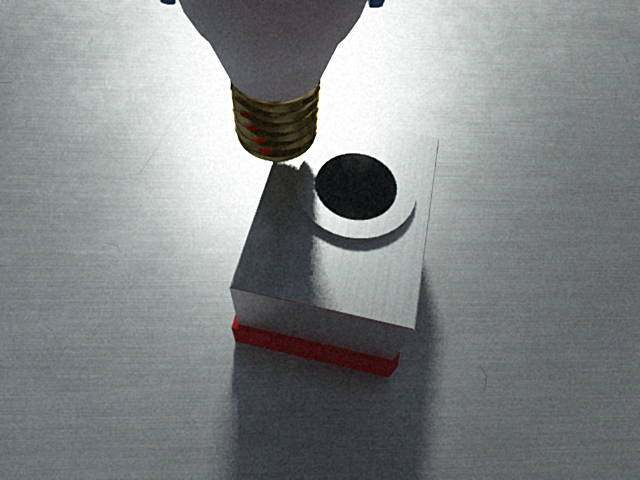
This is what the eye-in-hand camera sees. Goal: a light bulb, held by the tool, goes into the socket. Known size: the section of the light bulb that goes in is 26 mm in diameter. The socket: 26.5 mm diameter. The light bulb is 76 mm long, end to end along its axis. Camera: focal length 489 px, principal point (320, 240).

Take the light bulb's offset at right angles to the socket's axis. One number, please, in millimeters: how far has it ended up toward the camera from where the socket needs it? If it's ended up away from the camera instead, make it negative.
-10.9 mm
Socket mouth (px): (356, 185)
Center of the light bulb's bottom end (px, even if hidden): (276, 132)
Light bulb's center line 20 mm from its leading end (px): (275, 83)
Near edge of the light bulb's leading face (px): (272, 161)
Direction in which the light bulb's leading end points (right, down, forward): [-0.06, 0.49, 0.87]
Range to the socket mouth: 15.7 cm
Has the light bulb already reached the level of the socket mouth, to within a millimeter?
No
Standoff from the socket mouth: 0.0087 m
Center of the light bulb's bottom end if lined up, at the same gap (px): (360, 168)
